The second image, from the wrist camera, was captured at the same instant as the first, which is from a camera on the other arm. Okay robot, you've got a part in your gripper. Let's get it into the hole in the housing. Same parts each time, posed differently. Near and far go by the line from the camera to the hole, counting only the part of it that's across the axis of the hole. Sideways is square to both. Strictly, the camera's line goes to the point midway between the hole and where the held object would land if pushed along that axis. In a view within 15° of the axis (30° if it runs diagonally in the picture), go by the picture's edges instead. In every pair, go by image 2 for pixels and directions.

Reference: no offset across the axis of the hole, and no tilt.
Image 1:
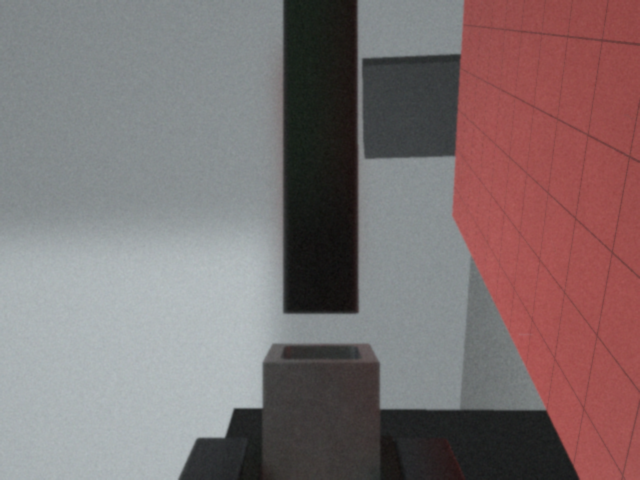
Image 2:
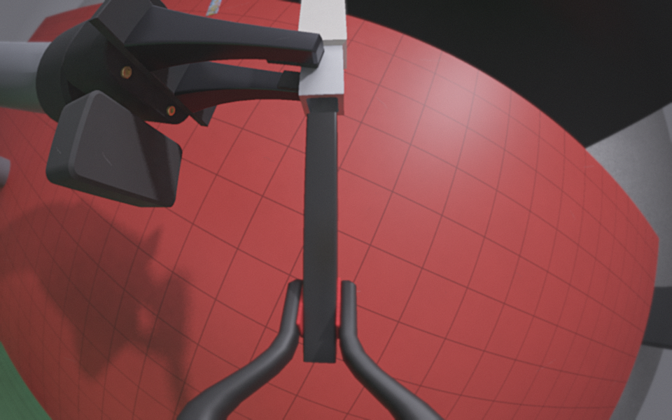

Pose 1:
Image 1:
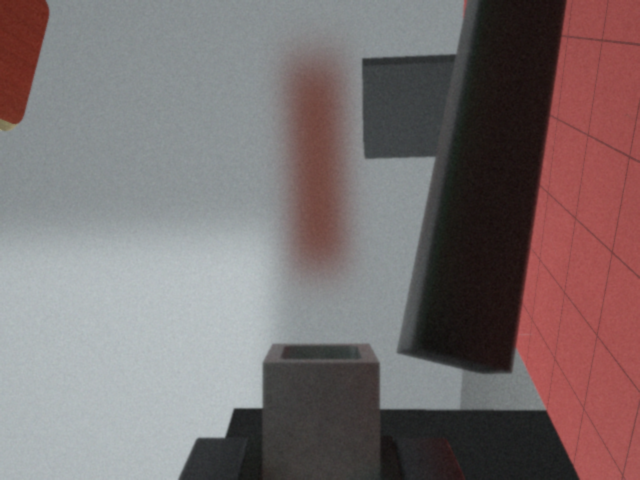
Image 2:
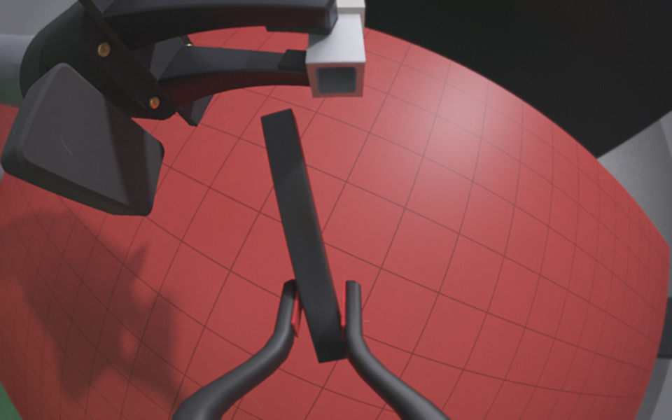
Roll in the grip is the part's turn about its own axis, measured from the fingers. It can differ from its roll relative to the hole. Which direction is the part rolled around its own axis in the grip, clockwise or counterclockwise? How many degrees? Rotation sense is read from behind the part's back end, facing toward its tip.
Clockwise, 2°

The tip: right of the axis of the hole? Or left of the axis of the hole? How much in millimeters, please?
Left, 14.4 mm

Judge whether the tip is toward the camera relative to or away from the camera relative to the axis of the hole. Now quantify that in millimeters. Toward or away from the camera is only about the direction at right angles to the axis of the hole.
Away, 14.9 mm

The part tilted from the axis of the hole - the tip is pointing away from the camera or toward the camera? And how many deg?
Toward, 11°

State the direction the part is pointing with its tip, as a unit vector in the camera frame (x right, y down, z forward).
[-0.22, -0.97, 0.02]

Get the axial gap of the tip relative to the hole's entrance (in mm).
2.1 mm

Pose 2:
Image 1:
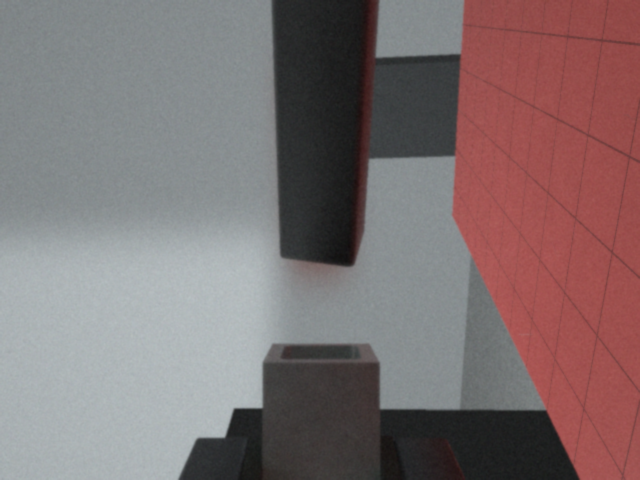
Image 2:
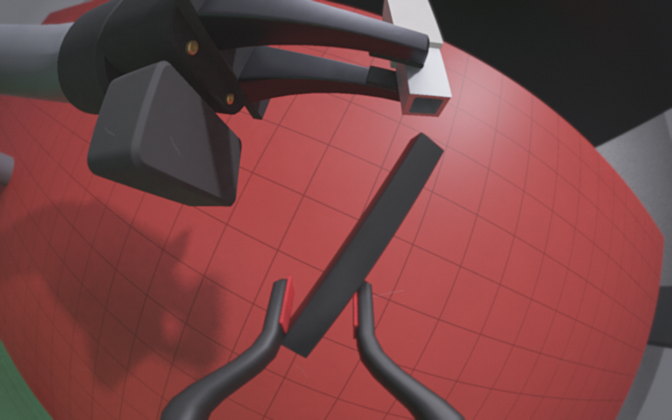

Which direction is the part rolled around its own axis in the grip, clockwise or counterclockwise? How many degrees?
Clockwise, 12°

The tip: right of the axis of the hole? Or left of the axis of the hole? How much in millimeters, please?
Left, 1.5 mm

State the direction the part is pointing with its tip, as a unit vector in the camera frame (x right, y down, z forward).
[0.56, -0.82, 0.07]

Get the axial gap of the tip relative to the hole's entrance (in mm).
13.7 mm

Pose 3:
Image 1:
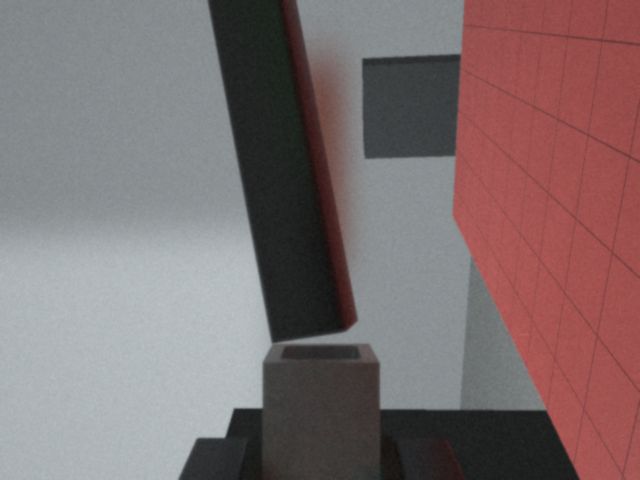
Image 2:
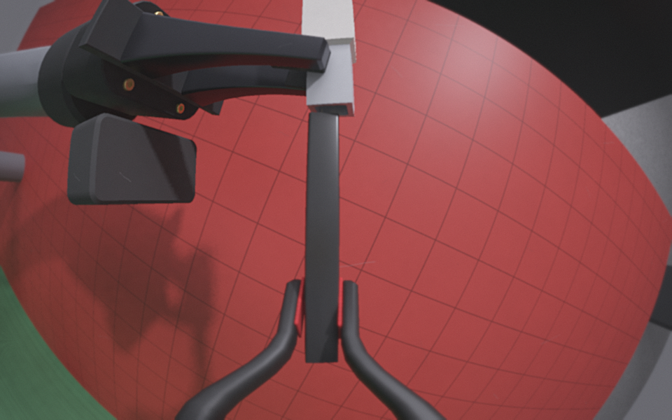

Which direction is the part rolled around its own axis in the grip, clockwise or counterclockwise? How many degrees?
Clockwise, 10°

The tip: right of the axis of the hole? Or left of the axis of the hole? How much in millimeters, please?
Left, 2.9 mm

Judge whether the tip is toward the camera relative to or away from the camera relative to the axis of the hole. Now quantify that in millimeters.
Toward, 0.1 mm

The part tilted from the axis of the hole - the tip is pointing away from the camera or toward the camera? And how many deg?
Away, 11°

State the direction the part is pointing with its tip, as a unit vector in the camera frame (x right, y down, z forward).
[0.01, -0.99, 0.15]

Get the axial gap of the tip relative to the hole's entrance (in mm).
3.0 mm

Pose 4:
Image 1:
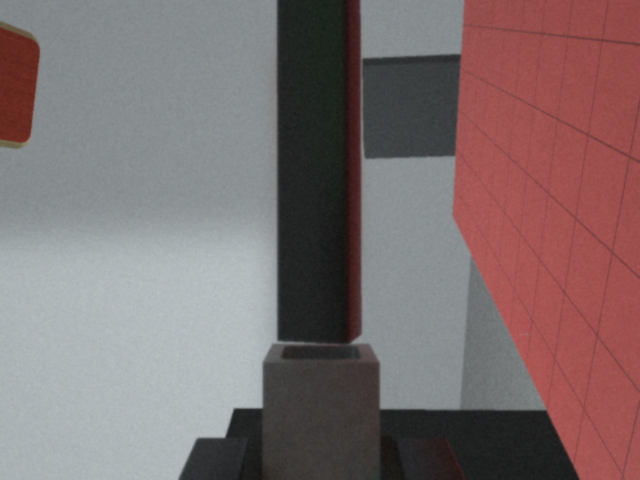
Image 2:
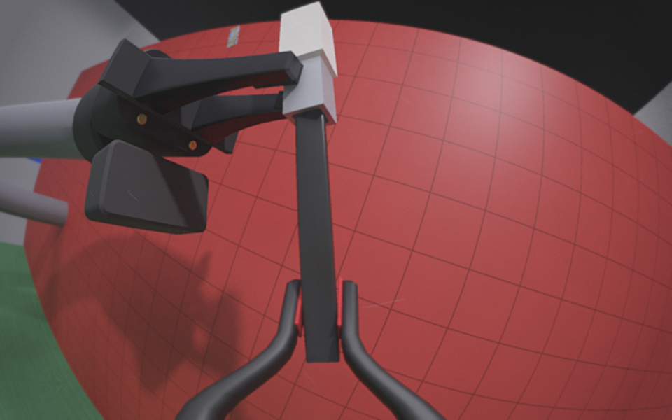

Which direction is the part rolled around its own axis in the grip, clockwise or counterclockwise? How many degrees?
0°

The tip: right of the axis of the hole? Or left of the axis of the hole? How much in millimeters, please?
0.0 mm

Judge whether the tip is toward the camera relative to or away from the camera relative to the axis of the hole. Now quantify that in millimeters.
0.0 mm

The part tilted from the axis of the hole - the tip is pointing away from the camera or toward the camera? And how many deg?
0°

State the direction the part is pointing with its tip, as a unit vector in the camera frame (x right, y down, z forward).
[-0.06, -0.98, 0.20]

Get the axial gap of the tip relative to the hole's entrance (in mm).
1.8 mm
